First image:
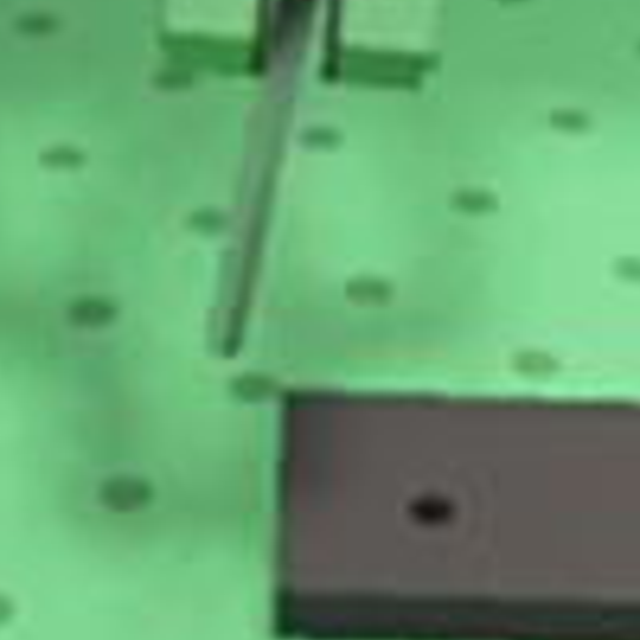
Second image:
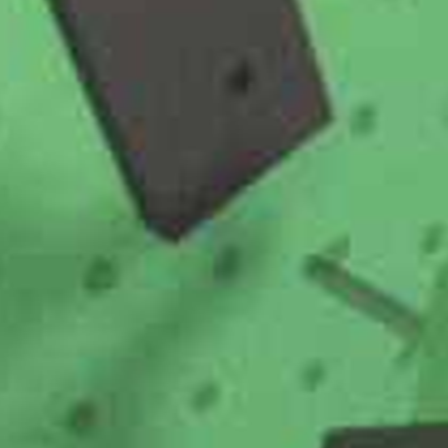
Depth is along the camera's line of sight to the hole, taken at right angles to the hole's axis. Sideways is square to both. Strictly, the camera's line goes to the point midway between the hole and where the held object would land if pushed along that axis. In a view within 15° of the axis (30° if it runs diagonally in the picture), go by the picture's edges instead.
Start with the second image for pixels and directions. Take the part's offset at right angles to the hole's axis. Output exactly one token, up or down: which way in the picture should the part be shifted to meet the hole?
up
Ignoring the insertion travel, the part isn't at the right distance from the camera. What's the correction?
Bring it closer to the camera.
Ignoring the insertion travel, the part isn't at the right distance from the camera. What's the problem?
It's too far from the camera.
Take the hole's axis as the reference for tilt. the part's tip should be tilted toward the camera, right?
yes
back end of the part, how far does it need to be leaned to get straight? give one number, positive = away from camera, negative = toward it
+11°
